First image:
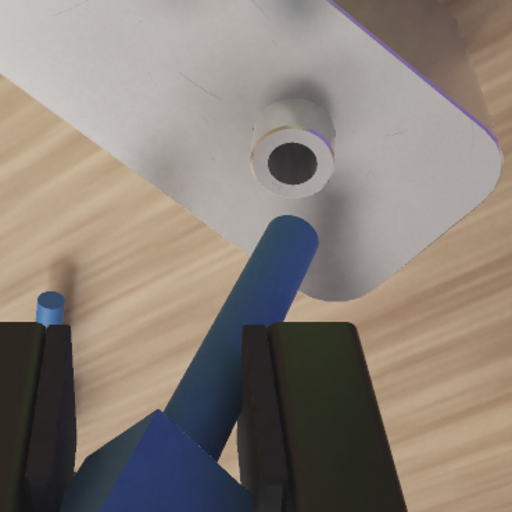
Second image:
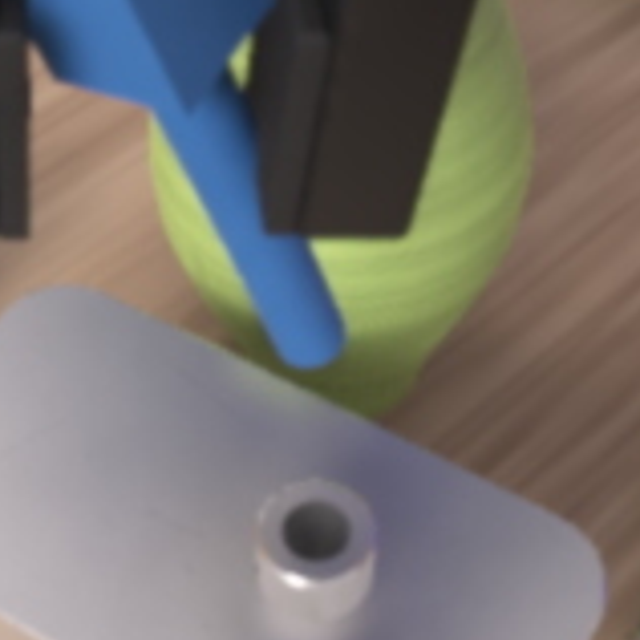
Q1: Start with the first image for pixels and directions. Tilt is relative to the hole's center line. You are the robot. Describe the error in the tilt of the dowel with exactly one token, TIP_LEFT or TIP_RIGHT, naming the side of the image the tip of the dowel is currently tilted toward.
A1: TIP_RIGHT

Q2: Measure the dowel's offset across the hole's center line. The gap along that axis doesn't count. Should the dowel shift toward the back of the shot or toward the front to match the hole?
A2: Toward the back
